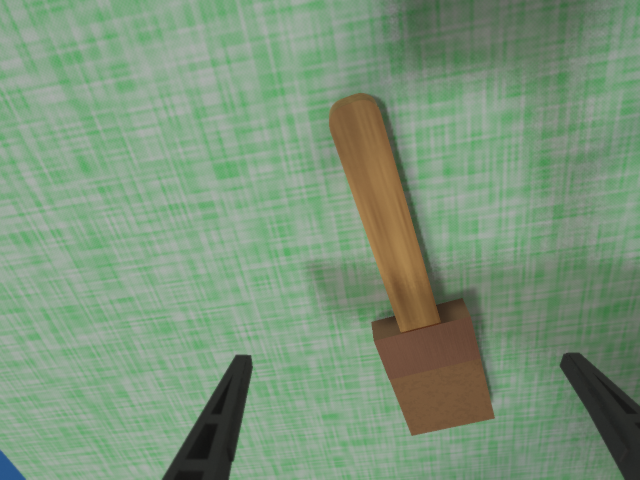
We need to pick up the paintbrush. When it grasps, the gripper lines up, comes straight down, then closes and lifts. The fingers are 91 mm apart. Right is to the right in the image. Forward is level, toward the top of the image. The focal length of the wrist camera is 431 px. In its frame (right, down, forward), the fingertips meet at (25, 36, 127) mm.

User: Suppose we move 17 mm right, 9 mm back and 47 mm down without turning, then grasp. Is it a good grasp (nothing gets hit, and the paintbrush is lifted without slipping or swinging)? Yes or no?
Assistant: No

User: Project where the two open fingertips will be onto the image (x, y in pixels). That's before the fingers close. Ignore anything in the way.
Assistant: (314, 293) and (542, 290)
